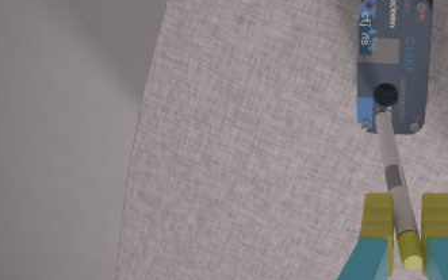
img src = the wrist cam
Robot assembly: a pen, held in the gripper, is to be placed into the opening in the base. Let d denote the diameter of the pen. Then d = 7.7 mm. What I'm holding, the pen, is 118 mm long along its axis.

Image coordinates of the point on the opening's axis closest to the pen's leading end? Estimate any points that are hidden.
[385, 96]
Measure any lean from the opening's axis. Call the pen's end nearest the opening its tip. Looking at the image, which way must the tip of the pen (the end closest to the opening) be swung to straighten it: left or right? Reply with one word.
right
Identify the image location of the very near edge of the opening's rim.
[387, 83]
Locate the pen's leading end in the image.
[380, 109]
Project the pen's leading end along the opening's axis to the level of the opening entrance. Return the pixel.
[380, 107]
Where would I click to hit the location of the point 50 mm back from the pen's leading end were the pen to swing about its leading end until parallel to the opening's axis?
[375, 148]
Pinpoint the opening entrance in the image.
[385, 95]
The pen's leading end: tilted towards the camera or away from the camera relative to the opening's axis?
Towards
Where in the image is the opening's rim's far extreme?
[384, 106]
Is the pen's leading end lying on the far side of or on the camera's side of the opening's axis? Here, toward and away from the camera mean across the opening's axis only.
Far side
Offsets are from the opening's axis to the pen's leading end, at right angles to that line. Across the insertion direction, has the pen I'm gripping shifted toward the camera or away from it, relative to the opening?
It has shifted away from the camera.
